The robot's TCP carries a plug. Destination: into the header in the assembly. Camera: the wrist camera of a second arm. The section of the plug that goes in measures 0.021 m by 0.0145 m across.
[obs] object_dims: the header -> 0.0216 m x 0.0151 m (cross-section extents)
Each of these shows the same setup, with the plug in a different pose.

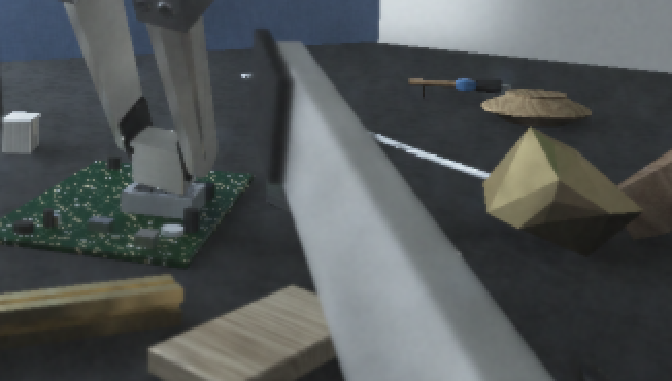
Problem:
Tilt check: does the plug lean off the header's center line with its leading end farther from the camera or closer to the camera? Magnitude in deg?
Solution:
16° farther
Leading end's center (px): (164, 180)
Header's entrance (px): (163, 187)
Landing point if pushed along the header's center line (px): (164, 188)
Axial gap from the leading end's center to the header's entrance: 3.1 mm

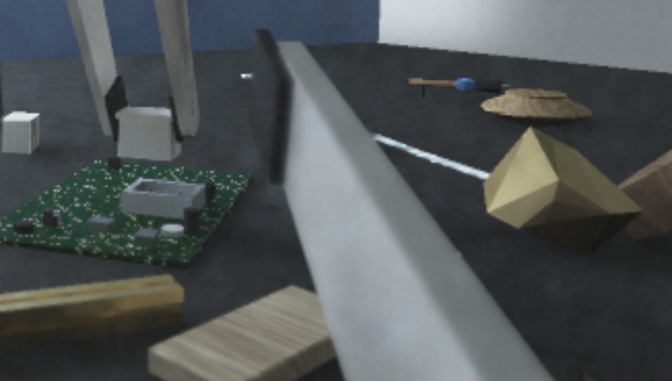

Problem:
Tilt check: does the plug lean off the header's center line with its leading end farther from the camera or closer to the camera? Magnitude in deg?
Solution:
0°
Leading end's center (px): (149, 155)
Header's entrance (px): (163, 187)
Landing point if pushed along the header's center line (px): (149, 184)
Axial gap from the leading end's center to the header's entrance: 11.6 mm

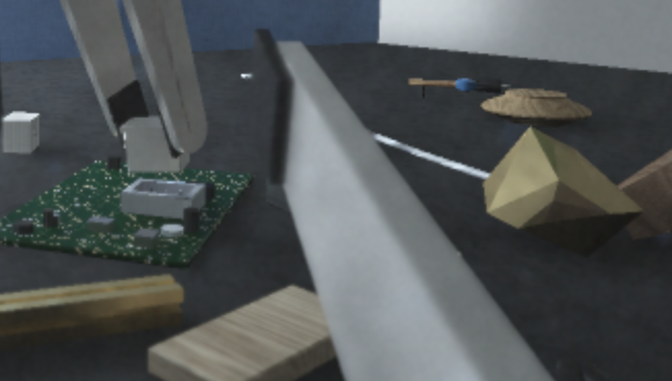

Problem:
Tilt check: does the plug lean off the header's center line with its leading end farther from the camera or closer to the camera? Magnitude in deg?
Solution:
4° farther
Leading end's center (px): (159, 166)
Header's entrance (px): (163, 187)
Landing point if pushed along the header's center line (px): (158, 190)
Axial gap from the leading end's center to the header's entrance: 9.2 mm

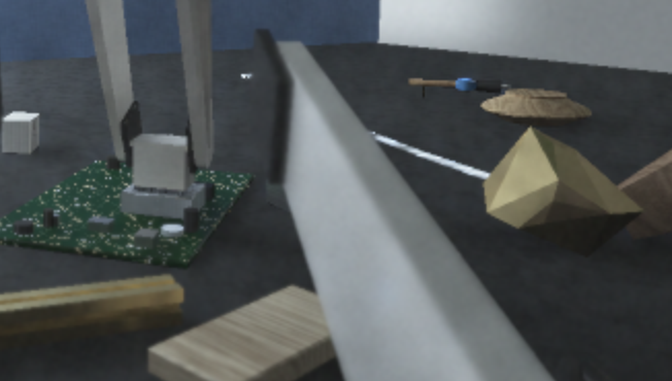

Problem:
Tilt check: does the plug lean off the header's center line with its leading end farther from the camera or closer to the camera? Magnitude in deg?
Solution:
0°
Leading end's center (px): (163, 183)
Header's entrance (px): (163, 187)
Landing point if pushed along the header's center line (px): (163, 187)
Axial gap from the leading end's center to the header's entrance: 1.6 mm

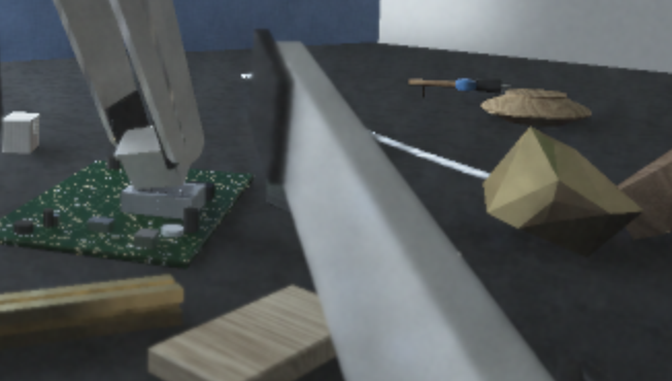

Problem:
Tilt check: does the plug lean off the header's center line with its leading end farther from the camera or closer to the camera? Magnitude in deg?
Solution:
23° farther
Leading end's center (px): (162, 175)
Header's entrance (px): (163, 187)
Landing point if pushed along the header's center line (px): (162, 189)
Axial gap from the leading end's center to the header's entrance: 5.5 mm

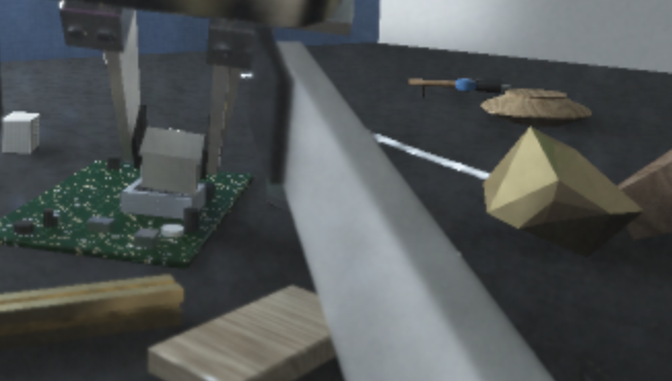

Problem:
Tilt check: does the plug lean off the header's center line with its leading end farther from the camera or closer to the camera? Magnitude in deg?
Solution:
26° farther
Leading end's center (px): (170, 179)
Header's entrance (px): (163, 187)
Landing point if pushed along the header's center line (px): (170, 189)
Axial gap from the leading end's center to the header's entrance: 4.1 mm
